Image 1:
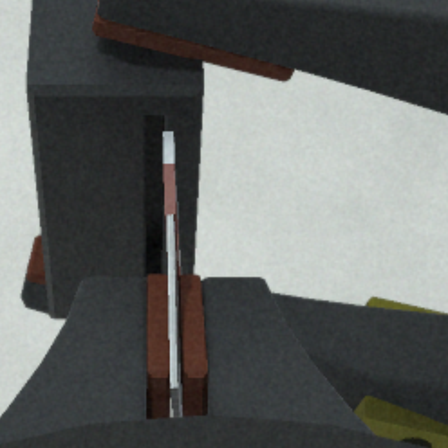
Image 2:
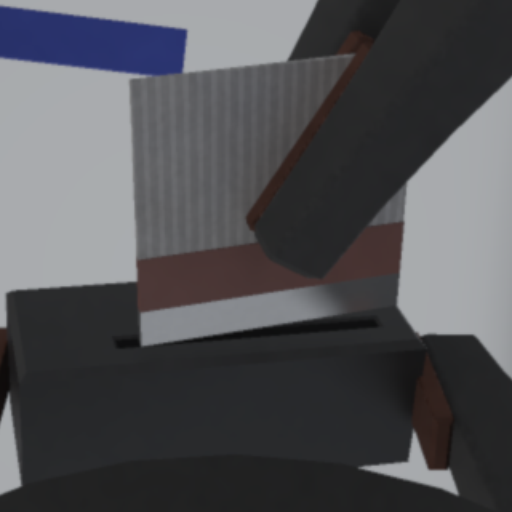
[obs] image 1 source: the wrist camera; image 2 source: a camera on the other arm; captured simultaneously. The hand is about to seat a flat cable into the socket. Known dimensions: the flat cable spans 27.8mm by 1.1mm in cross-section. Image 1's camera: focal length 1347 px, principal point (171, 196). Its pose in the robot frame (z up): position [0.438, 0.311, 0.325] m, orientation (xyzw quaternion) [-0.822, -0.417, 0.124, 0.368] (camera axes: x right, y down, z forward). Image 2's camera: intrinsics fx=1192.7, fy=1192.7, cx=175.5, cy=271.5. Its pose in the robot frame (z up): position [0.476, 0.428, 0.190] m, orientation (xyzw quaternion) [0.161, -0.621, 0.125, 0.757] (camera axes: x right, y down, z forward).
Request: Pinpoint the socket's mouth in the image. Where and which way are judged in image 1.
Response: (154, 202)

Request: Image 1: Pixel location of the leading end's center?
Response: (172, 209)

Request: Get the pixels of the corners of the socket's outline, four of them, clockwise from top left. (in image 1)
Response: (146, 116), (164, 116), (161, 275), (146, 275)

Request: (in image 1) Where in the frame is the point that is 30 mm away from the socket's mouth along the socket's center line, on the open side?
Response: (156, 447)

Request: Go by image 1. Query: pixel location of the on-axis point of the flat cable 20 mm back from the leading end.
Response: (176, 374)

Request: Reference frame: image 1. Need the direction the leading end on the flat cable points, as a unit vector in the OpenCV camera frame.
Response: [-0.02, -0.82, 0.57]

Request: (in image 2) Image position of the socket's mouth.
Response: (249, 331)

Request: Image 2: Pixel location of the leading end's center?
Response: (270, 322)

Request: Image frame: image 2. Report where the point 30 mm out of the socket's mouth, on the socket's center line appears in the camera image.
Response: (270, 61)

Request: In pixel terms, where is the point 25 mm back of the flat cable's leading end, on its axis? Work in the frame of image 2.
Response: (276, 98)

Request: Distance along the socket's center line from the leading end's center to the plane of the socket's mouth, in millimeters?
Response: 2.2 mm

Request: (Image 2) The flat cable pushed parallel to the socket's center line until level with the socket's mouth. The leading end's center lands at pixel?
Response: (269, 340)

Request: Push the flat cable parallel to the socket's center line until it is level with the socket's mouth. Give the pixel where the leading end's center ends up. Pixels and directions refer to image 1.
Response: (172, 193)

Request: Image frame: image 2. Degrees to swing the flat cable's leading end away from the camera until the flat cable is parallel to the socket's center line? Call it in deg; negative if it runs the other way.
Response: -1

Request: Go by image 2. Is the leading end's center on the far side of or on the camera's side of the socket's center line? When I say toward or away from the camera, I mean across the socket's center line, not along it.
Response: Camera's side

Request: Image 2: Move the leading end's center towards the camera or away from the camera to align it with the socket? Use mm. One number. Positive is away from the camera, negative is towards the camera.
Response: 1.4

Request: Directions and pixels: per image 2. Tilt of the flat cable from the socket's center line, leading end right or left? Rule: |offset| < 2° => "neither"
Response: Right

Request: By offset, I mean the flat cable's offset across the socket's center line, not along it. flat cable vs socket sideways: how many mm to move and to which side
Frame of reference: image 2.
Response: 2.1 mm, left

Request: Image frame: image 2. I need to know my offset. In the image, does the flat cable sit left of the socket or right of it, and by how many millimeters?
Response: Right of it, 2.1 mm

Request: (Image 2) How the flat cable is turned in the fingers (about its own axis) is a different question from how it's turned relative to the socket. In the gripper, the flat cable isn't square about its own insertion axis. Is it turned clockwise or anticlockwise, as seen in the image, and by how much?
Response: anticlockwise, 3°

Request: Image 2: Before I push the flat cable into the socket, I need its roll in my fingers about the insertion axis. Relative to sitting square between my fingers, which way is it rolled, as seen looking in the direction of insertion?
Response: Counterclockwise

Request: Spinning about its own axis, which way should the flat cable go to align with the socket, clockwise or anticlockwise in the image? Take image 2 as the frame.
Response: It should go clockwise.

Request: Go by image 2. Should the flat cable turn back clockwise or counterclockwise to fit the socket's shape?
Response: clockwise

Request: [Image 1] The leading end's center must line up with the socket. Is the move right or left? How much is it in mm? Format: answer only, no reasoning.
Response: Left, 2.0 mm

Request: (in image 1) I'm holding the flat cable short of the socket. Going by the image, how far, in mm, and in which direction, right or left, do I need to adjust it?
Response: 2.0 mm, left

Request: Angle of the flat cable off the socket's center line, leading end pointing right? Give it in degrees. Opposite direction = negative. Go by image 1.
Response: 0

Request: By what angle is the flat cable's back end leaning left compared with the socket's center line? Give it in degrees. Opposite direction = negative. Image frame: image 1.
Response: 0
